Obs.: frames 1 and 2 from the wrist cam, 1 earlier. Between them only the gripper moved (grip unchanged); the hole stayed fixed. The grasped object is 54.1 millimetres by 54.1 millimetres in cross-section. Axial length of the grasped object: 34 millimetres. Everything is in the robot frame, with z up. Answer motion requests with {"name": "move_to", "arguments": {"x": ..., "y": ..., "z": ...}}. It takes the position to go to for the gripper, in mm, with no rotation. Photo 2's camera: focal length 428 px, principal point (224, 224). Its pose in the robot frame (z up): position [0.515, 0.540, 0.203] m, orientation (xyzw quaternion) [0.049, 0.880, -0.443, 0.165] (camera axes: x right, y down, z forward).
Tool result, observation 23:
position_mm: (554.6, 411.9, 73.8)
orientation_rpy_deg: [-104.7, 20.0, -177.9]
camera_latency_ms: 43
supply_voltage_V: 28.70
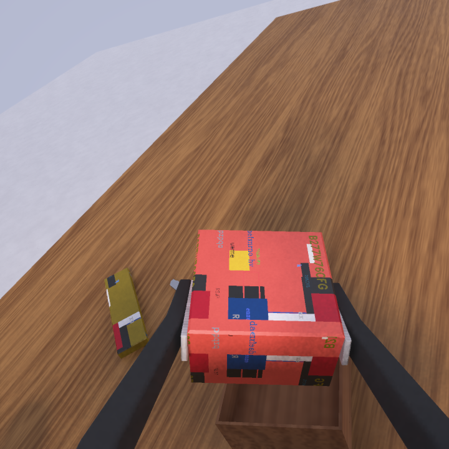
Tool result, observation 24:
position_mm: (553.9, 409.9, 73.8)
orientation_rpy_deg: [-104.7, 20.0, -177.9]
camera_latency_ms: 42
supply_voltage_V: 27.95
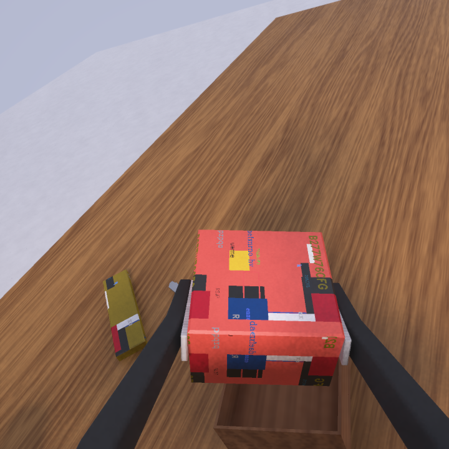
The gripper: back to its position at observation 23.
{"name": "move_to", "arguments": {"x": 554.6, "y": 411.9, "z": 73.8}}
